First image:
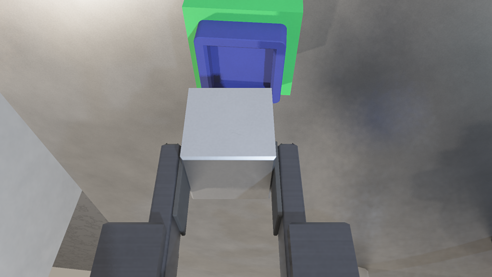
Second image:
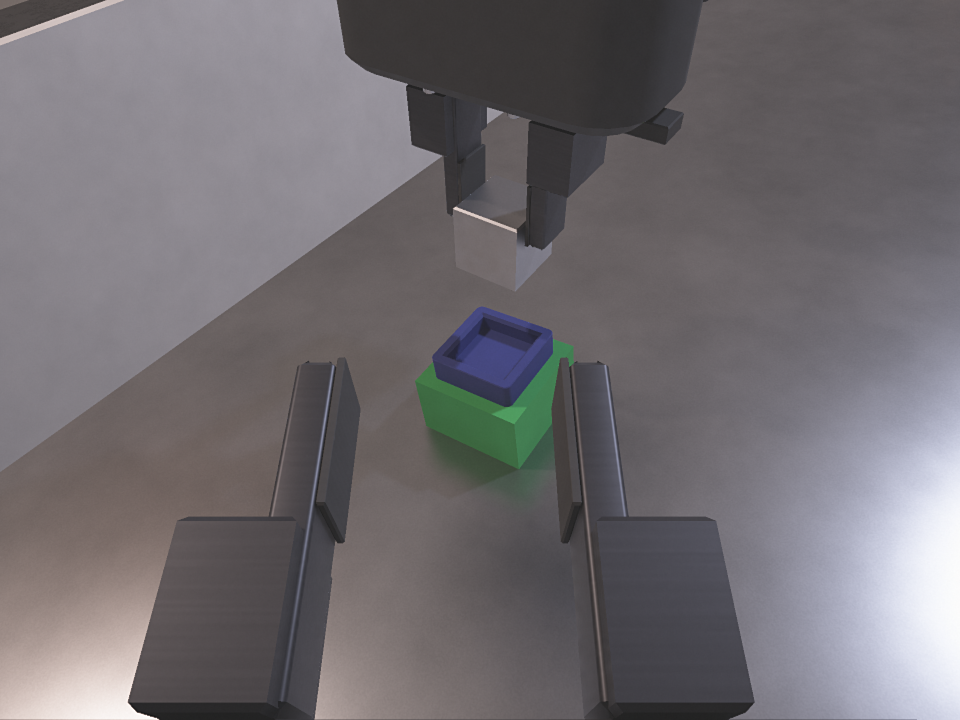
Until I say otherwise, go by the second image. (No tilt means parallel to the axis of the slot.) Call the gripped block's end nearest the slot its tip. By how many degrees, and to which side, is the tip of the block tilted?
5° to the left
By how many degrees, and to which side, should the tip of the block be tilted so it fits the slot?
5° to the right
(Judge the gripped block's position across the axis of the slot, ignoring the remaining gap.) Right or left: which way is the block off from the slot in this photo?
It's off to the right.
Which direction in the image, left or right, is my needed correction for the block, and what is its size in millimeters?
Left, 9.3 mm
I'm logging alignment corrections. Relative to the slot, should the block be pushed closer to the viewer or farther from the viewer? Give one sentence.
It should be pushed closer to the viewer.
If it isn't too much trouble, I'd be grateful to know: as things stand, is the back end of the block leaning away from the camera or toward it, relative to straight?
Toward
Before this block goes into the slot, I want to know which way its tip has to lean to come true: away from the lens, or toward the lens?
Toward the lens
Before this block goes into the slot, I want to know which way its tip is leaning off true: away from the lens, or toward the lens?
Away from the lens
